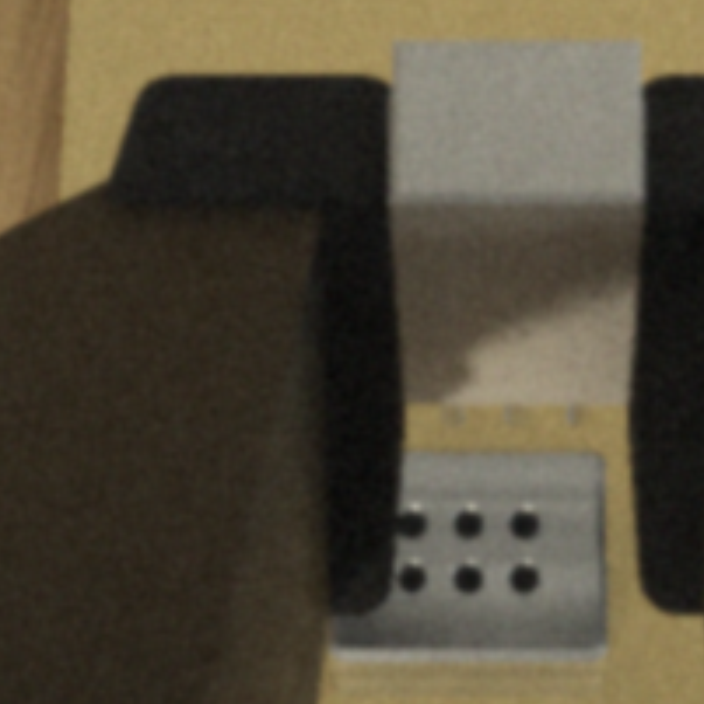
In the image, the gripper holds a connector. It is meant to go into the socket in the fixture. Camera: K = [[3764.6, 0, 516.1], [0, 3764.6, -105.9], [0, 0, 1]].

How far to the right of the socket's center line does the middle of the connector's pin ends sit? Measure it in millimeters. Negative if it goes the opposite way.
2
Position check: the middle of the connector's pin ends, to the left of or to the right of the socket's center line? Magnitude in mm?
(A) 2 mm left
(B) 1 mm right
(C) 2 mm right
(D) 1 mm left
C
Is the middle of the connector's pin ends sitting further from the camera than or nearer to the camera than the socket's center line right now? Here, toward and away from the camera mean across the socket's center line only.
further
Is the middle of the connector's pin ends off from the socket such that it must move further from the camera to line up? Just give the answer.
no
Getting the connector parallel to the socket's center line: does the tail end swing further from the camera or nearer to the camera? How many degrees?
0°
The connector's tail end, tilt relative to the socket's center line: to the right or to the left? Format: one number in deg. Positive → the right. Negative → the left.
0
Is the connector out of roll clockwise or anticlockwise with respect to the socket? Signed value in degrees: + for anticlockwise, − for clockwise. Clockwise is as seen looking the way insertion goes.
0
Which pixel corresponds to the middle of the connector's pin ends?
(516,386)
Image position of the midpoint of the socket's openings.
(468,550)
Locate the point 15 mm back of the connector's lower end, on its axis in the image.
(516,251)
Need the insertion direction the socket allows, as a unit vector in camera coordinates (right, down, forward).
[-0.01, 0.45, 0.89]
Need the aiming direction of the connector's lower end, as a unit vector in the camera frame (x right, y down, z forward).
[0.00, 0.45, 0.89]
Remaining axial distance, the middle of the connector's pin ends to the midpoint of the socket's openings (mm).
19 mm
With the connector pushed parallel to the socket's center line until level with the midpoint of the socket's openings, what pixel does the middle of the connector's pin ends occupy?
(513,528)
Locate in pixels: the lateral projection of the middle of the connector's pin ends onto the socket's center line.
(465,410)
